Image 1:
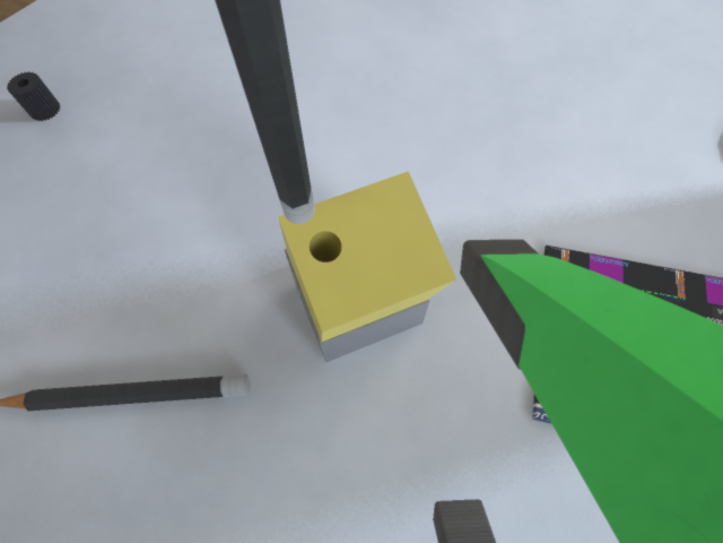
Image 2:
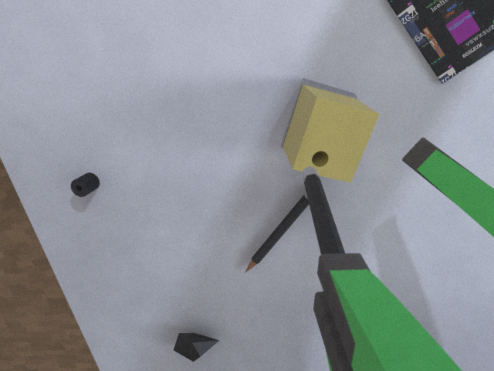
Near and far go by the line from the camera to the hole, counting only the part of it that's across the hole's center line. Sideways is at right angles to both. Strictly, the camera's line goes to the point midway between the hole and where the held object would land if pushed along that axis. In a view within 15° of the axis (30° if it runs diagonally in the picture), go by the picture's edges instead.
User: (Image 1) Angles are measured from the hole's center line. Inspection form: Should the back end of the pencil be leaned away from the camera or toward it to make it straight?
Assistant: The back end should be leaned 5° toward the camera.
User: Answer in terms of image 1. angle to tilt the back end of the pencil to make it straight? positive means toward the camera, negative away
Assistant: +5°
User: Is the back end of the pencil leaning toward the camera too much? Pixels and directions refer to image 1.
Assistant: No
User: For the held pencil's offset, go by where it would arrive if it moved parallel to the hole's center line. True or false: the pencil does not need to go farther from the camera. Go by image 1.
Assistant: True
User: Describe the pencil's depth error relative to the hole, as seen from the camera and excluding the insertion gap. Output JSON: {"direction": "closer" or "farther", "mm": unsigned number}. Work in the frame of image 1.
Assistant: {"direction": "farther", "mm": 7}
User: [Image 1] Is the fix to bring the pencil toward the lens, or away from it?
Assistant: Toward the lens, 7 mm.
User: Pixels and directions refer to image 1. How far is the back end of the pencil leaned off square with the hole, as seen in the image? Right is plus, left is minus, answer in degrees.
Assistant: -3°
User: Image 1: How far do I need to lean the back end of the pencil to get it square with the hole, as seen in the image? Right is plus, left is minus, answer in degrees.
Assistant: 3°
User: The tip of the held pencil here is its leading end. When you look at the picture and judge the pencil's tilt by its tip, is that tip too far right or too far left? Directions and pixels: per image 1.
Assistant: The tip is too far right.
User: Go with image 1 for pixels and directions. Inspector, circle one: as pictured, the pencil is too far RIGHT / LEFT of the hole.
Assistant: Left
